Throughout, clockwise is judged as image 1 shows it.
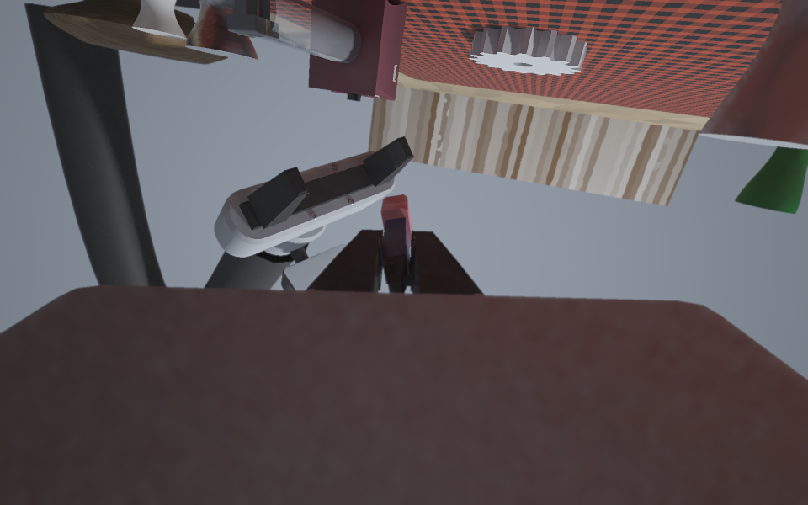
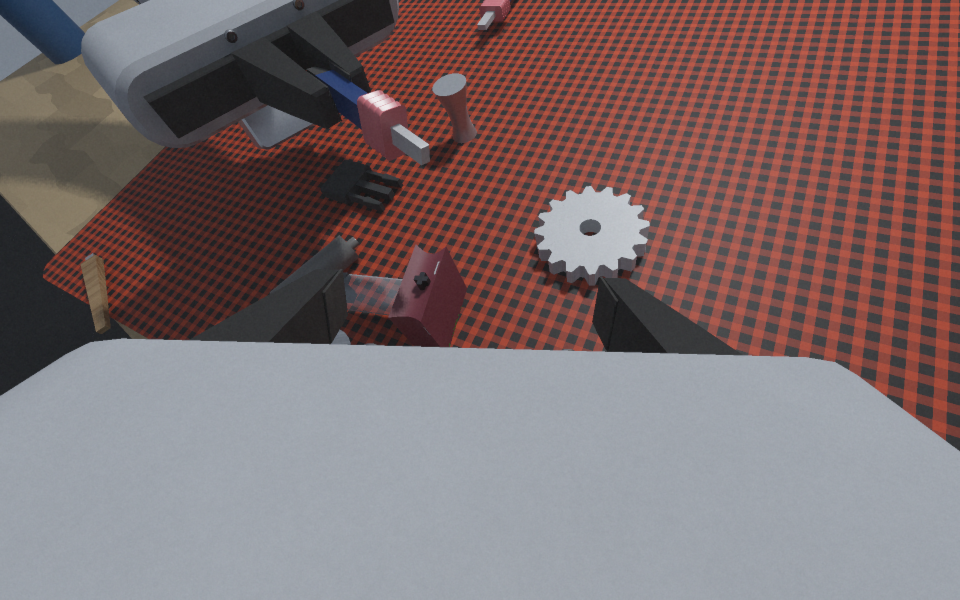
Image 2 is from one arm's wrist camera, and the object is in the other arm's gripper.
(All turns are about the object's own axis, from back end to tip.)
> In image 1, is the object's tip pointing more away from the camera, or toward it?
away
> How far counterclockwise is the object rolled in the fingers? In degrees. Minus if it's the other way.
10
